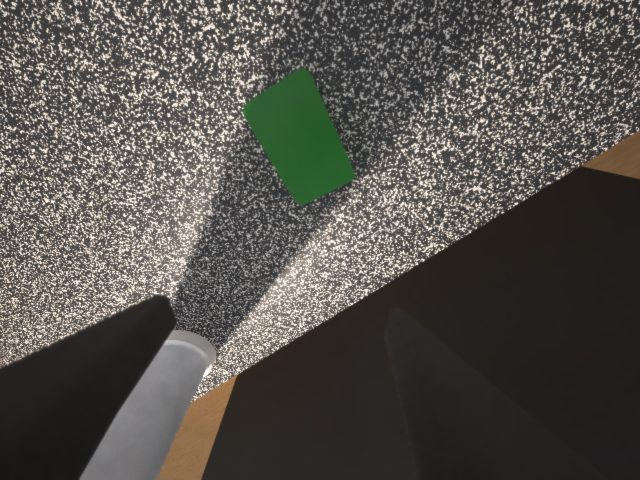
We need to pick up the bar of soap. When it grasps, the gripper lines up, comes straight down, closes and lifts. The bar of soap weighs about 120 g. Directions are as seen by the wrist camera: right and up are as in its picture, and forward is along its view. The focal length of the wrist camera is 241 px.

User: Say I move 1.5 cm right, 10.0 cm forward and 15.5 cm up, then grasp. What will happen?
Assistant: A finger catches its edge, and pushes it aside.

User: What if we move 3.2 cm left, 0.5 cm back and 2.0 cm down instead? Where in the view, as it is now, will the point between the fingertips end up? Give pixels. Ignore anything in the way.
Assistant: (179, 381)

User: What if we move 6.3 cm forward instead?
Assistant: (296, 283)
